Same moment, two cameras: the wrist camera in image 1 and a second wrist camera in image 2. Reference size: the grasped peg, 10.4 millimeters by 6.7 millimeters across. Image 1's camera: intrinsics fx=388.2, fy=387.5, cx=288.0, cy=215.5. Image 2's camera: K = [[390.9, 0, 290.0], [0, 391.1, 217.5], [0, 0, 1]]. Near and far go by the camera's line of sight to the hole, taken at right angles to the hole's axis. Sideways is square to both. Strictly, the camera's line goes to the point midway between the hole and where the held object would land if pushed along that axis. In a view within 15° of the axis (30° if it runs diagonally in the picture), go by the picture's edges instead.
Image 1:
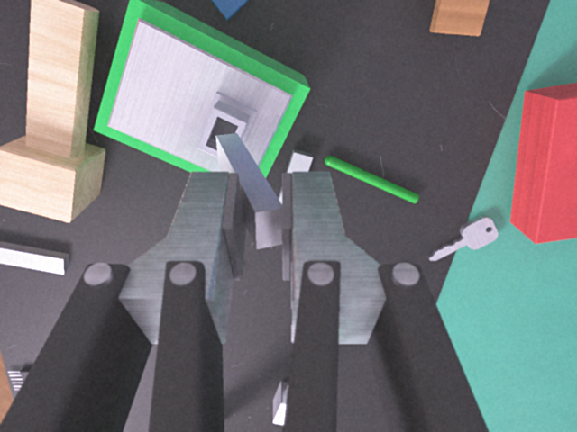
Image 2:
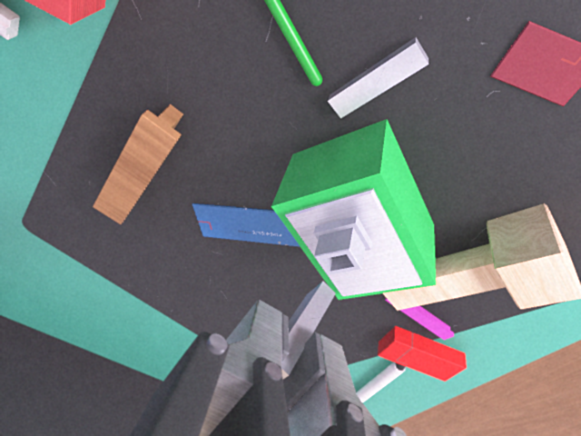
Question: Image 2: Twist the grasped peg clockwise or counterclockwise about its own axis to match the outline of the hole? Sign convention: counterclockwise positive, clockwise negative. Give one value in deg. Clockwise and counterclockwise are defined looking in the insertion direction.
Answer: -26
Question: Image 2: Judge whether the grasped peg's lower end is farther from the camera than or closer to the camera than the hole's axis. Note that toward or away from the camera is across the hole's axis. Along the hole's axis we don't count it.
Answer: closer
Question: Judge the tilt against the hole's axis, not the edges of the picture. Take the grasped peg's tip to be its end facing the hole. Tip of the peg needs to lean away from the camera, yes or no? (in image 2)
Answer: No
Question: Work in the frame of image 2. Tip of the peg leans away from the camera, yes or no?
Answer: Yes
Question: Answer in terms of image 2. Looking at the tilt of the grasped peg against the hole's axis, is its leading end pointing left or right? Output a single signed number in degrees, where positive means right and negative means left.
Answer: +12
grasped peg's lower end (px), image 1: (227, 149)
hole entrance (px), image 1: (221, 135)
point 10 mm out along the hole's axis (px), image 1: (217, 143)
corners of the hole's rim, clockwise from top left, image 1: (217, 116), (238, 126), (225, 154), (205, 145)
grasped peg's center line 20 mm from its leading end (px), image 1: (243, 179)
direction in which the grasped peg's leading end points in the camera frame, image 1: [-0.34, -0.54, 0.77]
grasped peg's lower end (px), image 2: (321, 293)
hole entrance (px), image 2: (337, 263)
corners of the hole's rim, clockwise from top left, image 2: (321, 259), (346, 254), (354, 266), (329, 271)
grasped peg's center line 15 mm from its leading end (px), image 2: (306, 316)
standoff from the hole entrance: 18.9 mm
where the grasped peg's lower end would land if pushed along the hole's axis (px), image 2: (328, 258)
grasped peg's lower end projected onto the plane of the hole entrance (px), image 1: (234, 134)
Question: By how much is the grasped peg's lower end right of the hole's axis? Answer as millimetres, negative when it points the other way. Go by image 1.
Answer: +3.8
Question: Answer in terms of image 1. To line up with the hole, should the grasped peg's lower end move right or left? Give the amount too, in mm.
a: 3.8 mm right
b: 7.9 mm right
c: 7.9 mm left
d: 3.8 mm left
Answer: d
